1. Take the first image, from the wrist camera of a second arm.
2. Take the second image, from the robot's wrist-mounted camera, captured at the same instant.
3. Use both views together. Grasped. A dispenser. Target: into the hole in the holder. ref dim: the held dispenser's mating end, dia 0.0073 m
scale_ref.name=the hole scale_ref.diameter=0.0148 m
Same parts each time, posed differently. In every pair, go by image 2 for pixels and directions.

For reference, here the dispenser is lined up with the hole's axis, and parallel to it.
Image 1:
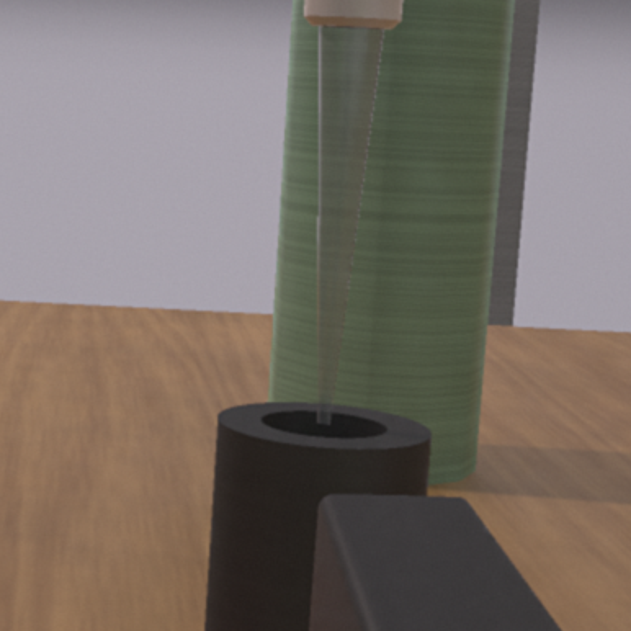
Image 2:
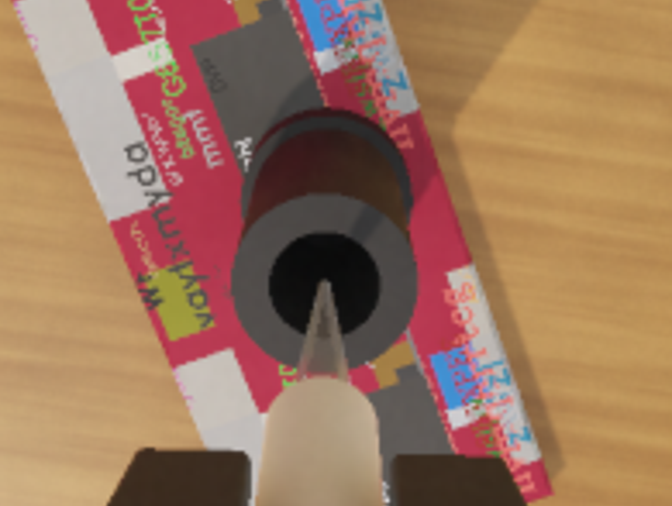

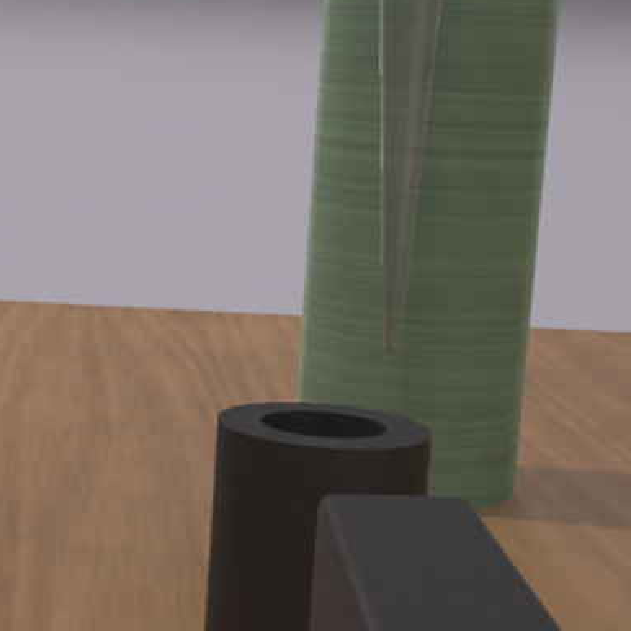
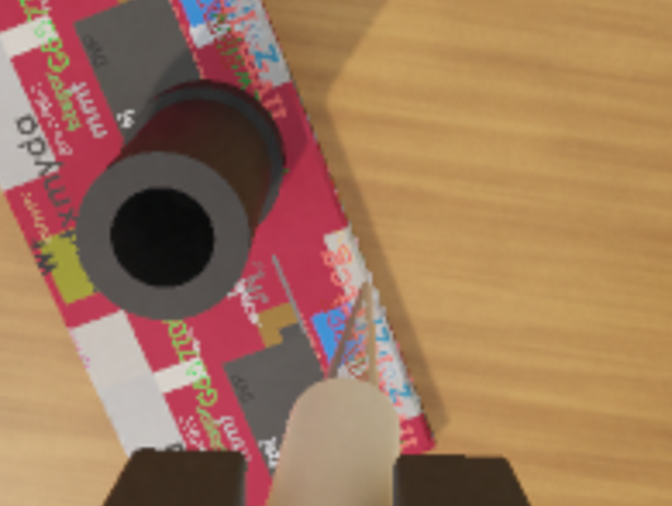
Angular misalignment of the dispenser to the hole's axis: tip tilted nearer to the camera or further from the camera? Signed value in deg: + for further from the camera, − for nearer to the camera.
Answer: -1
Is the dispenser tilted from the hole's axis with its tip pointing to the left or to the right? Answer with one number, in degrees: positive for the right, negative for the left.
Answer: +3
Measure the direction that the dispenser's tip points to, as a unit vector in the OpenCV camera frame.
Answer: [0.07, -0.29, 0.95]
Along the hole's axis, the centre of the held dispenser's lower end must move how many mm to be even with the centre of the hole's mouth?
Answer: 14.0 mm

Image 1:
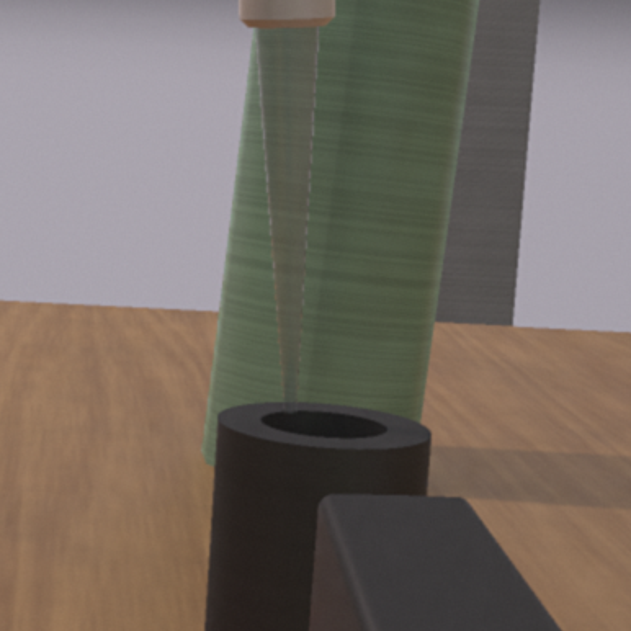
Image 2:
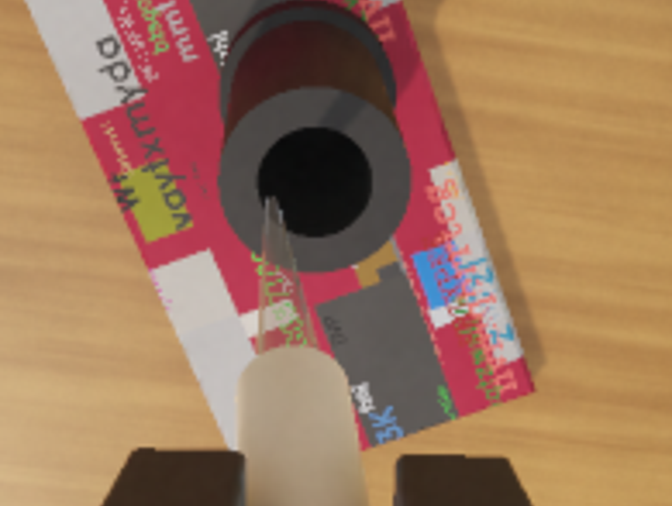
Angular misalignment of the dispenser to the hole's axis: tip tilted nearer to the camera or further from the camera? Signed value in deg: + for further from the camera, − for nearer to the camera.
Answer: -5
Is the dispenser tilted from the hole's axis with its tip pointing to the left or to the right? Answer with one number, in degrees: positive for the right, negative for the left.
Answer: -3
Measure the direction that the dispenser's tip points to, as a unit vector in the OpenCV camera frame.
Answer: [-0.09, -0.45, 0.89]
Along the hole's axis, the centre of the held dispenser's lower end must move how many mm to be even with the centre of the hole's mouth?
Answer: 0.2 mm

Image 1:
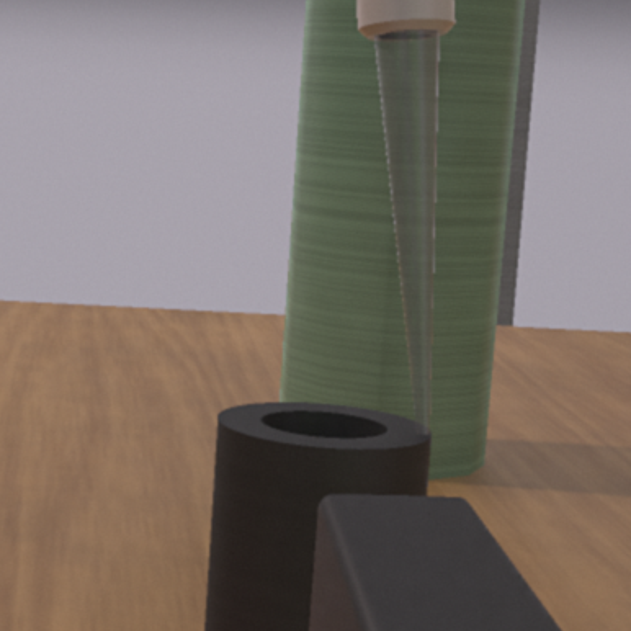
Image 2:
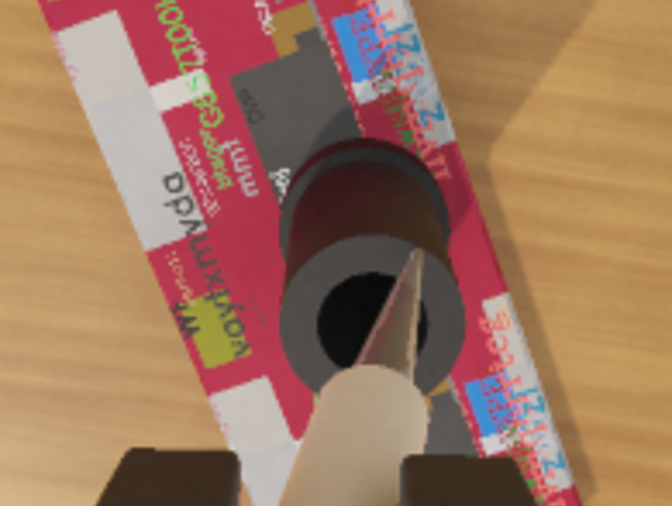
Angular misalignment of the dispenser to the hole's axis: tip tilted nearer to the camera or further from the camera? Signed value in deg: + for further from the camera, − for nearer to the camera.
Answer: -2
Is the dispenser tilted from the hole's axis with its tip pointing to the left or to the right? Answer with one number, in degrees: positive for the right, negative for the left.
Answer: +9
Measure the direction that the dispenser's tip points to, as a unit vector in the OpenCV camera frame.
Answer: [0.15, -0.36, 0.92]
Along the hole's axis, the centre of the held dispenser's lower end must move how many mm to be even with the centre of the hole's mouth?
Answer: 0.3 mm

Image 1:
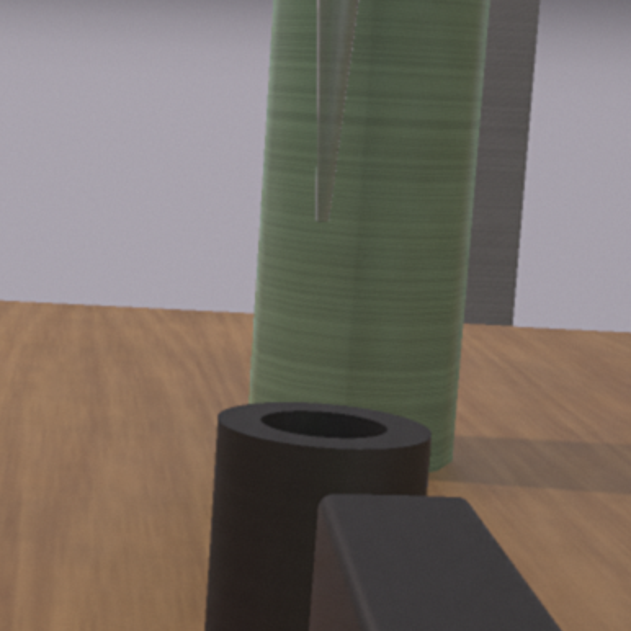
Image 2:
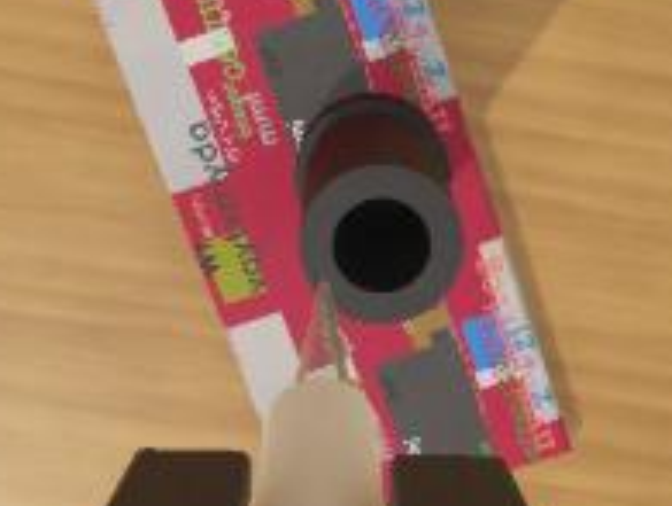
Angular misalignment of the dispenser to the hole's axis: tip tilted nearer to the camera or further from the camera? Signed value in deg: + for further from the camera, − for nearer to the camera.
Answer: 0
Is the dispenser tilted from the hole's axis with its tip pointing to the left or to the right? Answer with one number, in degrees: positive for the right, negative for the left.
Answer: 0
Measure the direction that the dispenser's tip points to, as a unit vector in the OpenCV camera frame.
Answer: [0.00, -0.29, 0.96]
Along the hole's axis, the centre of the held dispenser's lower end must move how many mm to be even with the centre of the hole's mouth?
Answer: 23.1 mm

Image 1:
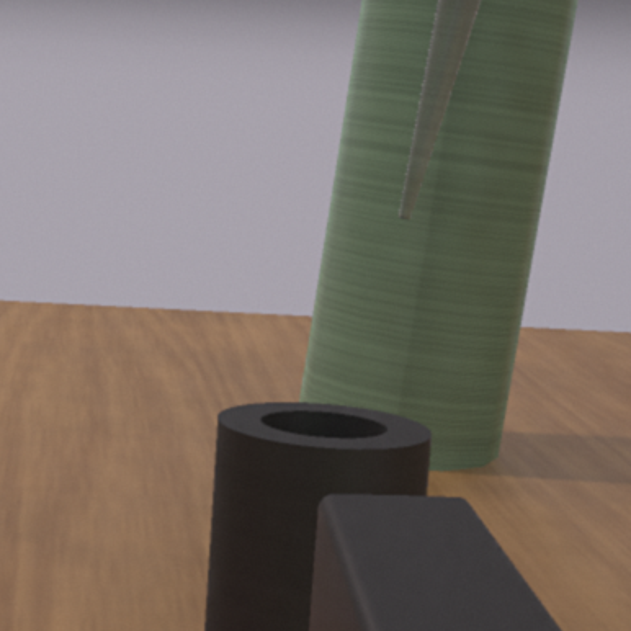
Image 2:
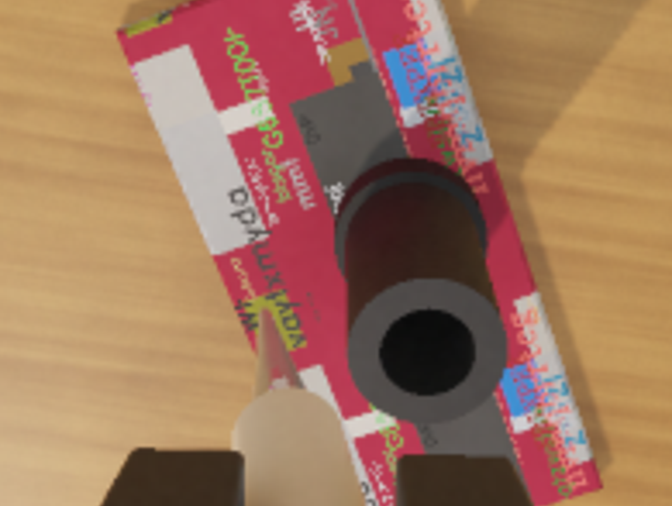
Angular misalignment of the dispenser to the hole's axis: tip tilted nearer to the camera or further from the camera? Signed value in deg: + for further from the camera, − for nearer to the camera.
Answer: +8
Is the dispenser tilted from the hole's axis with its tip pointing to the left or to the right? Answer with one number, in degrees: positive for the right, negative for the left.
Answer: -6
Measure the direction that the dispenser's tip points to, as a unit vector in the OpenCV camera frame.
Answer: [-0.10, -0.24, 0.96]
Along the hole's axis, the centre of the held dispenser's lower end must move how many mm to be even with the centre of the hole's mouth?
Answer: 22.5 mm
